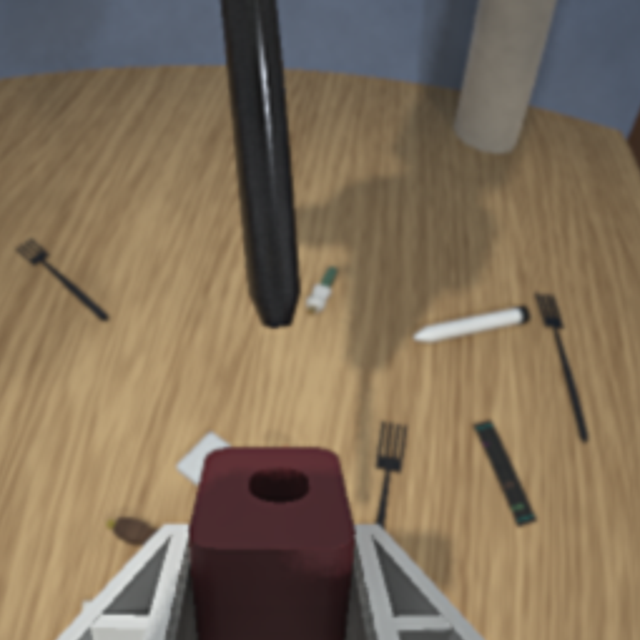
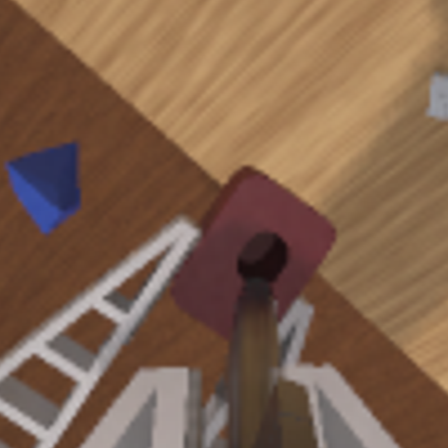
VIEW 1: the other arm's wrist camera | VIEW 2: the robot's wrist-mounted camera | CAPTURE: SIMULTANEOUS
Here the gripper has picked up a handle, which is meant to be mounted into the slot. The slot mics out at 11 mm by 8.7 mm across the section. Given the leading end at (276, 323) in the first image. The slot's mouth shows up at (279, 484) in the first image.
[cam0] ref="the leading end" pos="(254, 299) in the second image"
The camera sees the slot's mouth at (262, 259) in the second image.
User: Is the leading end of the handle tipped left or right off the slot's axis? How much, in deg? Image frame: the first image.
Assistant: Right, 4 deg

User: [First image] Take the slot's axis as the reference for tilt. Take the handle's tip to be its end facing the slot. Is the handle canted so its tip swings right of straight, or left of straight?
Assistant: Right

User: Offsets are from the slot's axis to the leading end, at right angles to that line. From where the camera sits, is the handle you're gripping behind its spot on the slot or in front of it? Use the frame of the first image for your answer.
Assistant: In front

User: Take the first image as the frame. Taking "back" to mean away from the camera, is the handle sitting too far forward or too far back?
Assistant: too far forward

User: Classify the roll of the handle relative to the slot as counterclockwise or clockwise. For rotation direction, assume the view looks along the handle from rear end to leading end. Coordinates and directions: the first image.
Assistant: Counterclockwise

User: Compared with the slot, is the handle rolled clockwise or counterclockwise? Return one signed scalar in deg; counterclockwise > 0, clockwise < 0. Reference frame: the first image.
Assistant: 17

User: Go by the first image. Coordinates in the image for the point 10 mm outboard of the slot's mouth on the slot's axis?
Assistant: (279, 419)

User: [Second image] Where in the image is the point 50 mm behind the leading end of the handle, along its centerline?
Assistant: (253, 351)

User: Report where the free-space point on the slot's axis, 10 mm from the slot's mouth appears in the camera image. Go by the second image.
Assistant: (266, 266)

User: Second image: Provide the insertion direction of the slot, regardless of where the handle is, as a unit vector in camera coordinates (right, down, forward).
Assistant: [-0.03, -0.18, 0.98]

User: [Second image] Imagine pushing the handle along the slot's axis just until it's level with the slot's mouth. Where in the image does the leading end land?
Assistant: (247, 277)

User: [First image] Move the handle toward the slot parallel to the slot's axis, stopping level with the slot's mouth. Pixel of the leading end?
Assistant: (276, 499)
